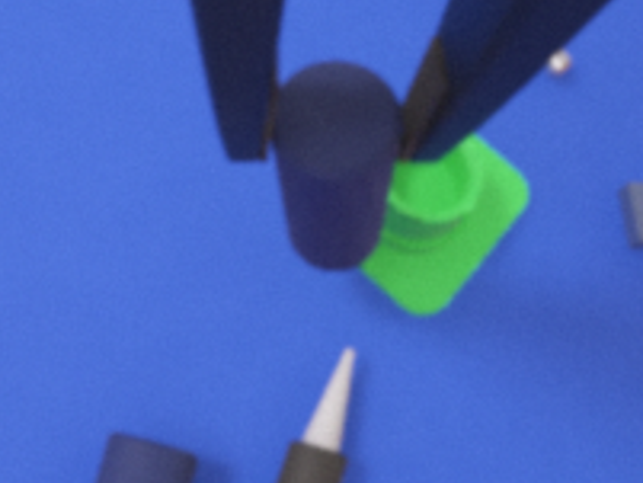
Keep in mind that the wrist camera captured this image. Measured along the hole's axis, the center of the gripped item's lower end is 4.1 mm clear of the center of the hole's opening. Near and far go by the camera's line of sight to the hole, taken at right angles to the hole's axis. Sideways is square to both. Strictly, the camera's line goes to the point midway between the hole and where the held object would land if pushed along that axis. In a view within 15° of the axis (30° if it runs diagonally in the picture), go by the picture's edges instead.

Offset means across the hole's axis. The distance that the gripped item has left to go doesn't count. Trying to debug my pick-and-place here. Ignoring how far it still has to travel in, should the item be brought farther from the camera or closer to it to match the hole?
Farther

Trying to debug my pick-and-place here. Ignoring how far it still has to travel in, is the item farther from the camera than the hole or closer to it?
Closer

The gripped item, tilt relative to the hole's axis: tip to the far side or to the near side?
far side

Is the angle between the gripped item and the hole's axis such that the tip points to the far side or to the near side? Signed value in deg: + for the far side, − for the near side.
5

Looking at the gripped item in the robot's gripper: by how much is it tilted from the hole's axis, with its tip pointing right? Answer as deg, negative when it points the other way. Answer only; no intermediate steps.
7
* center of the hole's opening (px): (430, 168)
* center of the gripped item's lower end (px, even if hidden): (334, 227)
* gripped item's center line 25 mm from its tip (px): (335, 194)
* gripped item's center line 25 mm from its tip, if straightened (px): (350, 193)
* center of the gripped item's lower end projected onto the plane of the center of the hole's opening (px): (332, 232)
